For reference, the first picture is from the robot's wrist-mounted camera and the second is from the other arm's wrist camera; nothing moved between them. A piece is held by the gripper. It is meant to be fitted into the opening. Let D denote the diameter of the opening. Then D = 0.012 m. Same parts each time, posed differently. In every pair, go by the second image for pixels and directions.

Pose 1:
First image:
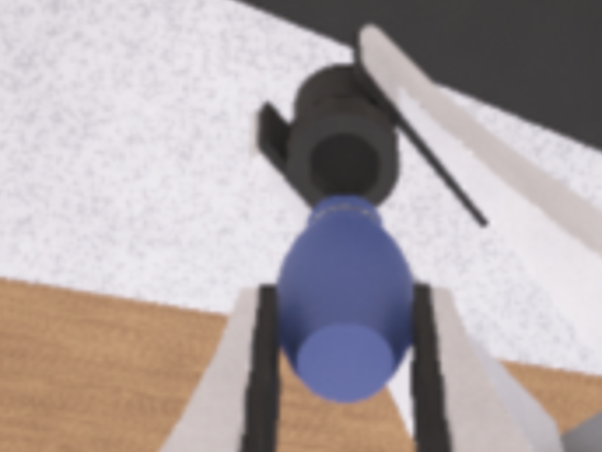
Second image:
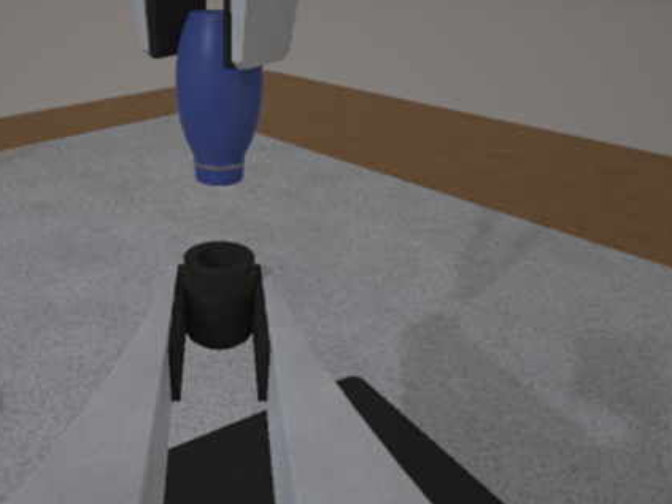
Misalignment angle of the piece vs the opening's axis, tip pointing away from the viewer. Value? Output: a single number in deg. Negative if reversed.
0

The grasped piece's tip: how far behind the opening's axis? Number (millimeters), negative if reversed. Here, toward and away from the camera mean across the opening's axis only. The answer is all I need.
0
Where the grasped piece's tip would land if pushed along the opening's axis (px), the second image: (219, 256)
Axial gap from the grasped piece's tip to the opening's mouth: 21 mm

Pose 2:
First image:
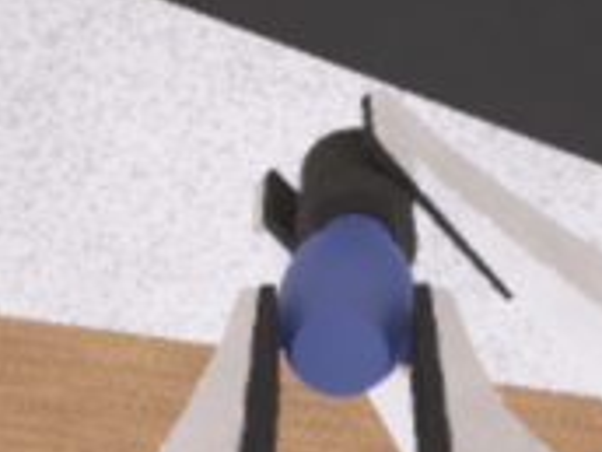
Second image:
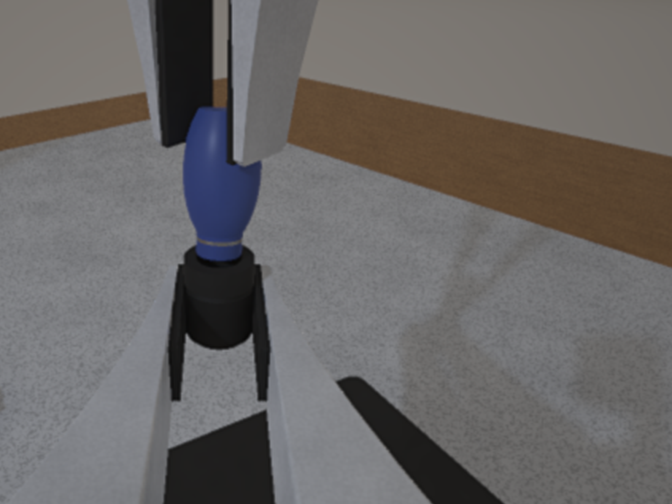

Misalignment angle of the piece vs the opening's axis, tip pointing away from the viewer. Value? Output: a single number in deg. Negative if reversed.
-9

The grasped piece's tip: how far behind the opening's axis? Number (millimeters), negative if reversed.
0
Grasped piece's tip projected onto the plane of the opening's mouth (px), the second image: (218, 256)
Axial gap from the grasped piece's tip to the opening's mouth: 1 mm

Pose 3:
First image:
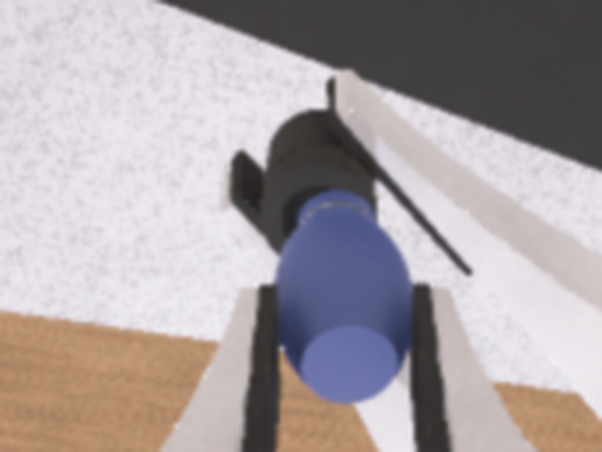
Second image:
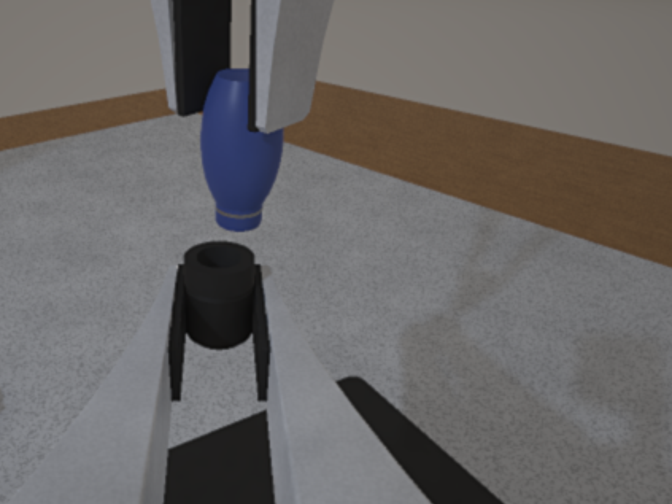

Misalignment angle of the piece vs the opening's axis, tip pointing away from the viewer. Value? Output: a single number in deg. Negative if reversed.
3

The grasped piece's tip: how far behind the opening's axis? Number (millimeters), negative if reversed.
2
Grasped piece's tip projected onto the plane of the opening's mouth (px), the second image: (237, 253)
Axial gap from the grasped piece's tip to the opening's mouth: 9 mm

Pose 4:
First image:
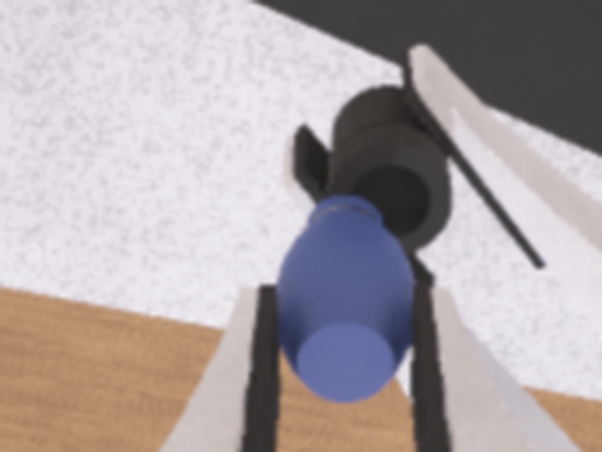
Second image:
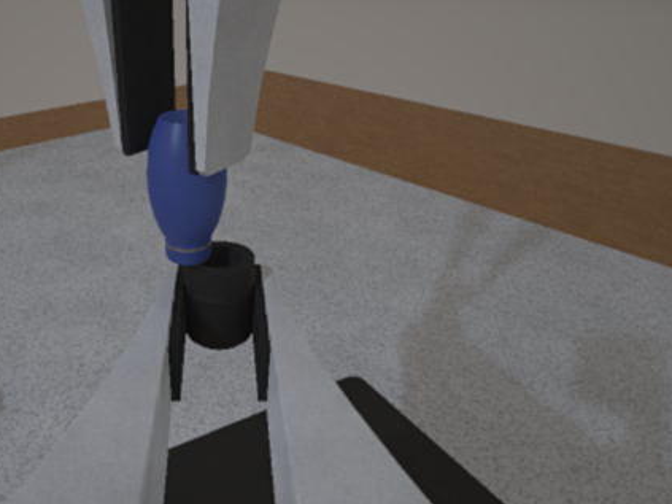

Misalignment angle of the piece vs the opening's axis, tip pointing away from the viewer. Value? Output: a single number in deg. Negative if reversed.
1

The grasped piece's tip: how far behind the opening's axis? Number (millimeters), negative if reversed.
1
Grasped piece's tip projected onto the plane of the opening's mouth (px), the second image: (188, 255)
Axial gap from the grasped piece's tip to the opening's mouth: 0 mm

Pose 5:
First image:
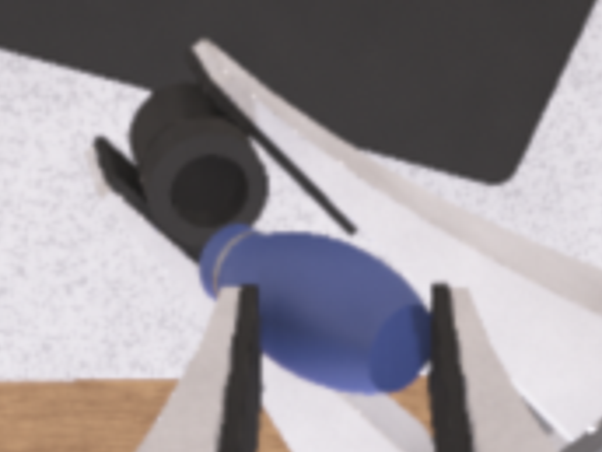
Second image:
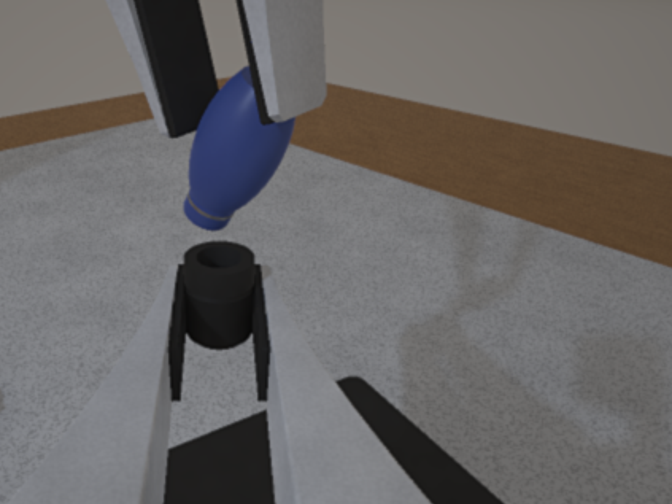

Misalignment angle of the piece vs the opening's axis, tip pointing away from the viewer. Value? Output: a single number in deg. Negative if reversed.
16

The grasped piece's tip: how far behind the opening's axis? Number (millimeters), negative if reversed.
-4
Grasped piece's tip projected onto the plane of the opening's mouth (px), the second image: (206, 264)
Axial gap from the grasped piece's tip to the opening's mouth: 13 mm
